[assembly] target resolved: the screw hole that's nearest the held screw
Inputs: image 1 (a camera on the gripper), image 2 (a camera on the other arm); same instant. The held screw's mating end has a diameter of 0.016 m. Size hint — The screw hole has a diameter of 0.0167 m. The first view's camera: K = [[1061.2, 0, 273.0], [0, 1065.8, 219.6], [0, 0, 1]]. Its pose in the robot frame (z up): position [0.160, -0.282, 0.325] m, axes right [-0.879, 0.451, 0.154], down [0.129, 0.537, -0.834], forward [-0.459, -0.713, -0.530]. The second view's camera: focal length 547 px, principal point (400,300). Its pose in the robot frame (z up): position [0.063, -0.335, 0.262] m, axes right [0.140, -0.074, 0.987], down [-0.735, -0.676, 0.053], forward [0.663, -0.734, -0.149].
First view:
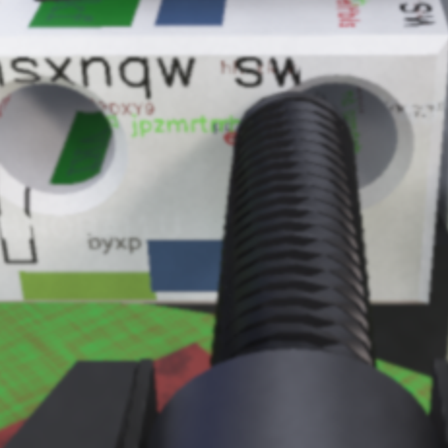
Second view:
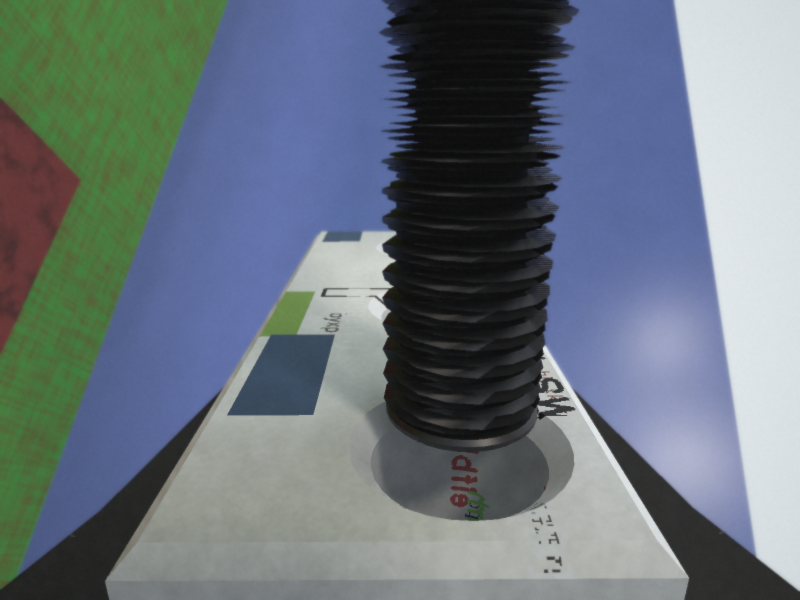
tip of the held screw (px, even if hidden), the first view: (293,143)
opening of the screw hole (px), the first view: (334,147)
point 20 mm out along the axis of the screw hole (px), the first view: (340,231)
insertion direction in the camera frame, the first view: [0.02, -0.53, 0.84]
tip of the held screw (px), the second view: (460,410)
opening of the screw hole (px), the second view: (459,442)
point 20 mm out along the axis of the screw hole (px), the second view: (468,232)
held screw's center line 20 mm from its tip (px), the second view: (468,217)
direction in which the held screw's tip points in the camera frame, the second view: [0.00, 0.94, 0.34]
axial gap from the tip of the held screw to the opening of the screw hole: 0.02 cm
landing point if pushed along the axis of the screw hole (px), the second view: (460,411)
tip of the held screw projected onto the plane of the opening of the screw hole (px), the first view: (293,142)
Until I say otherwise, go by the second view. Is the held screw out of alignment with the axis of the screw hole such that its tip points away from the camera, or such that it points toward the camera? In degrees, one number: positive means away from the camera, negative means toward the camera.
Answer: 0
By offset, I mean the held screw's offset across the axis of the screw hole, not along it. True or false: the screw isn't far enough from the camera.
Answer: False
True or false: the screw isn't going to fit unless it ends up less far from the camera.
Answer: True
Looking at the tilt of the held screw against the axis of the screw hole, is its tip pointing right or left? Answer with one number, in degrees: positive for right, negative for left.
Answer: 0
